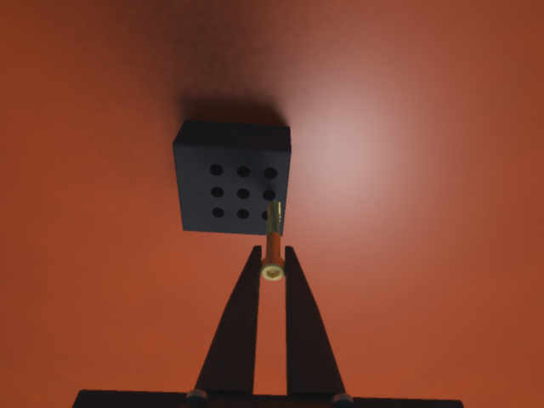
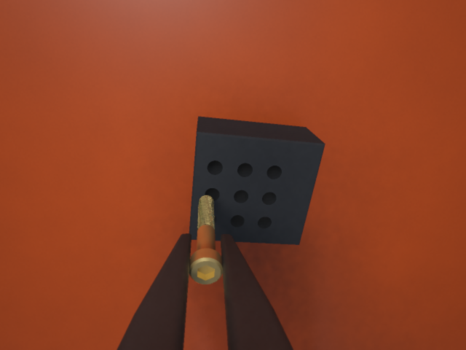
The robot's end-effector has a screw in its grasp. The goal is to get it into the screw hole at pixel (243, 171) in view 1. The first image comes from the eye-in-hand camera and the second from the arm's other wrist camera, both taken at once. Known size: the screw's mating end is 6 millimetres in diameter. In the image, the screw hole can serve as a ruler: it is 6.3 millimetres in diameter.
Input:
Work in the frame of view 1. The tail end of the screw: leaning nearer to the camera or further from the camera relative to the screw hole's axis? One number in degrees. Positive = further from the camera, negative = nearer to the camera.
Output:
1
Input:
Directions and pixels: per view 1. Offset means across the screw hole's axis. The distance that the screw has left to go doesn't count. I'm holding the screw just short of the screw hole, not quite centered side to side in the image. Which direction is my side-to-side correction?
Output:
Leftward.
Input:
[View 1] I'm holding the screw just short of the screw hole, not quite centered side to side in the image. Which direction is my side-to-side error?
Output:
Rightward.
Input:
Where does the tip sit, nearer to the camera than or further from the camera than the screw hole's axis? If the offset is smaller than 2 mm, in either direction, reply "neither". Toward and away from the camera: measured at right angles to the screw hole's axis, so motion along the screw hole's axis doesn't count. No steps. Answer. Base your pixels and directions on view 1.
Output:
further
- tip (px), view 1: (274, 204)
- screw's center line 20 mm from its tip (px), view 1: (273, 234)
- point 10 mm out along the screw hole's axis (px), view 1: (241, 183)
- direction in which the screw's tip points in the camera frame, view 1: [0.02, -0.62, 0.79]
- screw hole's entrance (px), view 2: (237, 221)
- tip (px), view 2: (206, 201)
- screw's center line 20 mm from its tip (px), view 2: (206, 229)
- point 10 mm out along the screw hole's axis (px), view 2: (239, 234)
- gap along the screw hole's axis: 7 mm
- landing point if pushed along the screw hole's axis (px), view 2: (206, 193)
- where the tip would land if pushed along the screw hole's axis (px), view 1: (274, 196)
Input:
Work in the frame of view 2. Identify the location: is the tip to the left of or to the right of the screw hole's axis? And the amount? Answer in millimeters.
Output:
12 mm left
